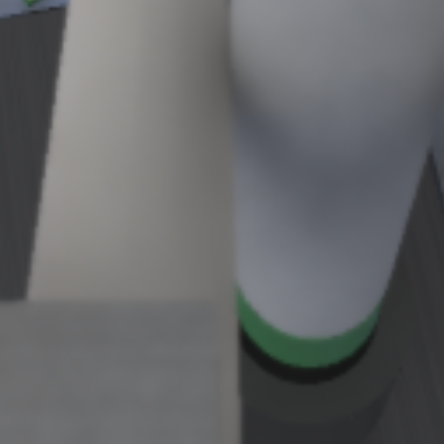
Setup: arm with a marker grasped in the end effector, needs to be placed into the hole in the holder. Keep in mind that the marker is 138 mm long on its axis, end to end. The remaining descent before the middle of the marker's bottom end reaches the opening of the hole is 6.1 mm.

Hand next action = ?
It's lined up and straight, so slide it straight in.
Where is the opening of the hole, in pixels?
(304, 302)
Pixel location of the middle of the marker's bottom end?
(306, 289)
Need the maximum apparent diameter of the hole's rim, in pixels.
160
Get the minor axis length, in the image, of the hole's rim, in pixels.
149
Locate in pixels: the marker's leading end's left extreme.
(243, 289)
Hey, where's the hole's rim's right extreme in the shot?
(379, 302)
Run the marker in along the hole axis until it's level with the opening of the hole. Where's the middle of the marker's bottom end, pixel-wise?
(304, 303)
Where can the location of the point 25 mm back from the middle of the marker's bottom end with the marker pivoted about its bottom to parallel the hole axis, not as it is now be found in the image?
(317, 221)
